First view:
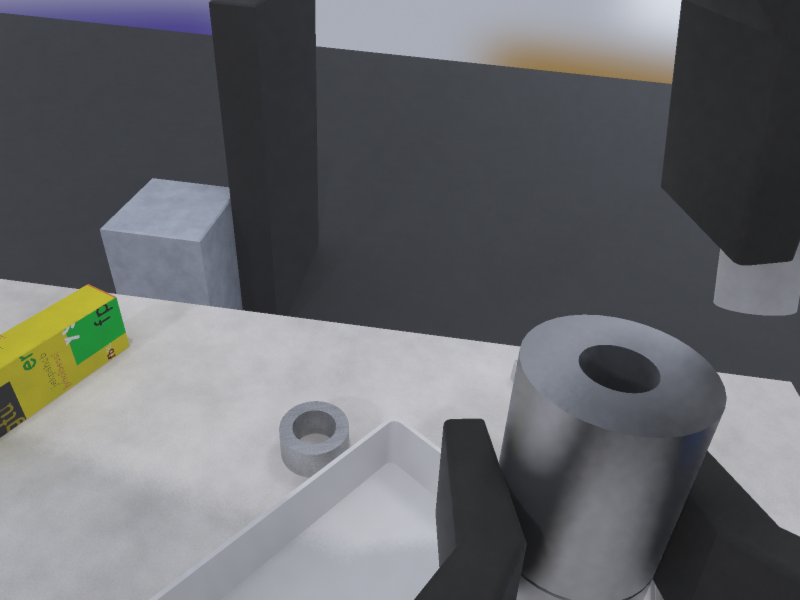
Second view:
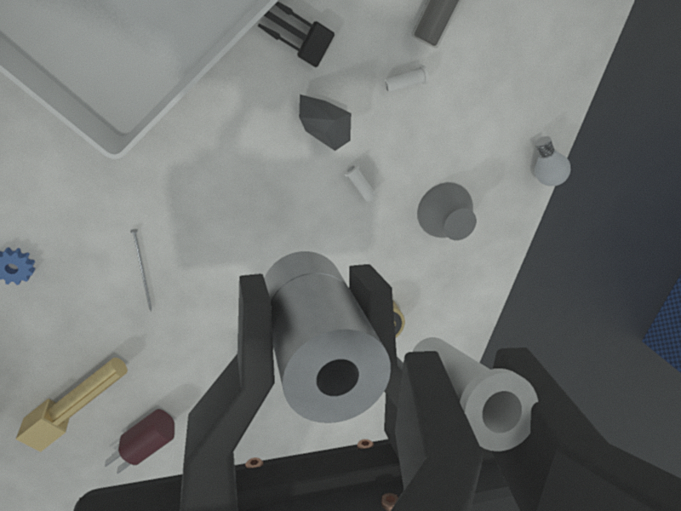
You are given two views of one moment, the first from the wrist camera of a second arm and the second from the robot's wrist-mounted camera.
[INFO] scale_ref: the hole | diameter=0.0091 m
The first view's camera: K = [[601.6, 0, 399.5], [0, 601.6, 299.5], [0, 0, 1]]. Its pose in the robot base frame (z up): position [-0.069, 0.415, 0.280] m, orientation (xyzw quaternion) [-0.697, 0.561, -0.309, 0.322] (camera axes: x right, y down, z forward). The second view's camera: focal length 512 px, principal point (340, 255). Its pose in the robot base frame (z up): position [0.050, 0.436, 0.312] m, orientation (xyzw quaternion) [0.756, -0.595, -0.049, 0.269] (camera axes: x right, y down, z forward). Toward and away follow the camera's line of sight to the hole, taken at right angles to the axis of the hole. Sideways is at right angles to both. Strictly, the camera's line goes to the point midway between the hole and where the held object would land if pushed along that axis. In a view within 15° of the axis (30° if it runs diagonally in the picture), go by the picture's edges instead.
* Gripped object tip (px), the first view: (754, 305)
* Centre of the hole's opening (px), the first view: (619, 367)
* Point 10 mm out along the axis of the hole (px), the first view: (641, 292)
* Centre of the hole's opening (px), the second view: (337, 377)
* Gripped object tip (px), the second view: (431, 358)
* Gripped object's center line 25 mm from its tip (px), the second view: (492, 404)
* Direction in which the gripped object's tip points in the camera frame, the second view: [-0.20, -0.09, 0.98]
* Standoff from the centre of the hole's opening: 5.0 mm
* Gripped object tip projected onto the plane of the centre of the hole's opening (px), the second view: (421, 345)
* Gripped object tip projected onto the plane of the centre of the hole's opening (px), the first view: (740, 339)
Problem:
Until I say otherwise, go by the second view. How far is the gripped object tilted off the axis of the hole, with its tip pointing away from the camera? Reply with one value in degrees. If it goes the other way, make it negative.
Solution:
16
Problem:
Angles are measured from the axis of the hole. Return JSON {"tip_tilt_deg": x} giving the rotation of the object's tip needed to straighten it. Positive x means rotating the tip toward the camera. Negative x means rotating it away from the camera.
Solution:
{"tip_tilt_deg": 16}
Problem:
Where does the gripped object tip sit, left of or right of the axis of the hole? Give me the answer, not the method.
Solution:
Right
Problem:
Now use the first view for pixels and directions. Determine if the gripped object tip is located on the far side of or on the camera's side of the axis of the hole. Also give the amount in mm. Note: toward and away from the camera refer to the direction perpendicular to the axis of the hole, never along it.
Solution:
Far side, 15.0 mm
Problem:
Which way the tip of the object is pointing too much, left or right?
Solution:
It points too much to the right.
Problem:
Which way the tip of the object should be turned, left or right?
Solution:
It should be turned to the left.
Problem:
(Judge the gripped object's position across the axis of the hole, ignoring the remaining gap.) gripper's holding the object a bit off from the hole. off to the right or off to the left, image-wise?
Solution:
to the right
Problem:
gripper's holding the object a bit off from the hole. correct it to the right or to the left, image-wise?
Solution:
to the left
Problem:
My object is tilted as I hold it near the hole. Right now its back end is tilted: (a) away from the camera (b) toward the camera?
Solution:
a
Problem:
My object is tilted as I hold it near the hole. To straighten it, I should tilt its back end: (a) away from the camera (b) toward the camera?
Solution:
b
